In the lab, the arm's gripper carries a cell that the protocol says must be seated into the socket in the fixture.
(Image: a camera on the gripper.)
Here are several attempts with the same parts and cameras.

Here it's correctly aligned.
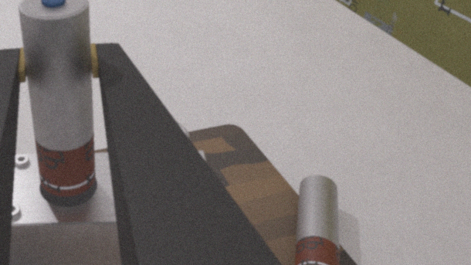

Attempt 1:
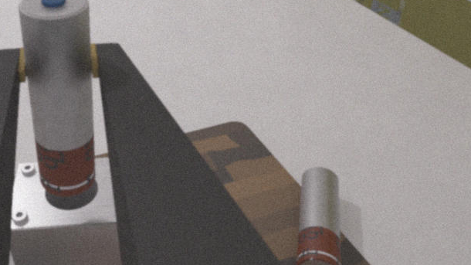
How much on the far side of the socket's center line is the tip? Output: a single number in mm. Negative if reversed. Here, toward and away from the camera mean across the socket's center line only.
-9.6
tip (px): (67, 176)
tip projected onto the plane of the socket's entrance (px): (73, 207)

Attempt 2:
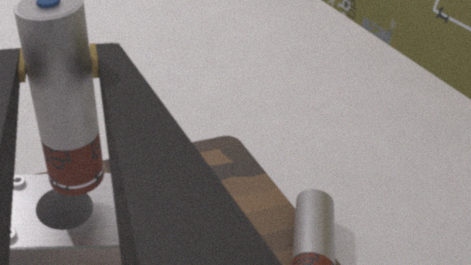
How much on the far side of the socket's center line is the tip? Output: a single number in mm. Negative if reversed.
3.5
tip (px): (76, 175)
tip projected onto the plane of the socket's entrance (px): (78, 198)

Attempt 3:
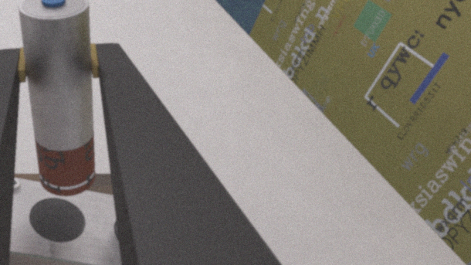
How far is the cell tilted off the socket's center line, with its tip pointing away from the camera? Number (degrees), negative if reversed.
4
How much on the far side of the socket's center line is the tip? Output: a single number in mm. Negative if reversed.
5.0
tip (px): (67, 176)
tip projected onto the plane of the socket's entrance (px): (58, 209)

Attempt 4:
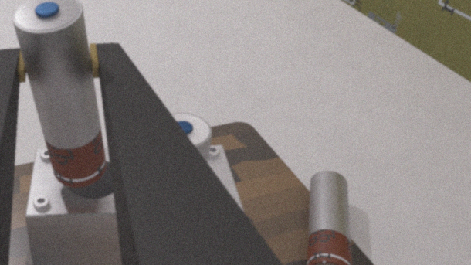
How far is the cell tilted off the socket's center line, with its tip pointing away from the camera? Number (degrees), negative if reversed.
7
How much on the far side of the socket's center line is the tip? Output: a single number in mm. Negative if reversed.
-0.1
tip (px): (79, 166)
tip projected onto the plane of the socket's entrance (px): (80, 178)

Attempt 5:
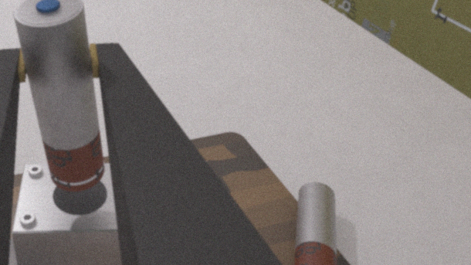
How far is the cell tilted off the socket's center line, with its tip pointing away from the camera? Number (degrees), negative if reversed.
4
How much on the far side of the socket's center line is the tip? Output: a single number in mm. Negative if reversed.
-2.7
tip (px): (77, 170)
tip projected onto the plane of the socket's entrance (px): (79, 199)

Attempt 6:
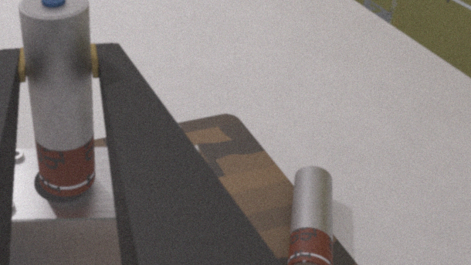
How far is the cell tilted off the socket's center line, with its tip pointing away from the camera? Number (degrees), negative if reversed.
-2
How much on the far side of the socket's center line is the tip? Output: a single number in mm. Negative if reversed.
-1.6
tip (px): (67, 176)
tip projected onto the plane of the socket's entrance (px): (68, 182)

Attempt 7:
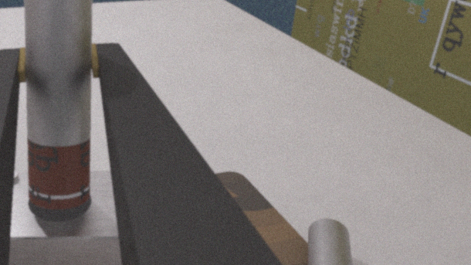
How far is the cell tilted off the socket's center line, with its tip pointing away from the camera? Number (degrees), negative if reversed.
-10
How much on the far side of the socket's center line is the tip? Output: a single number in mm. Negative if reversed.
-2.0
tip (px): (59, 195)
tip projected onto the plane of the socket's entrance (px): (59, 204)
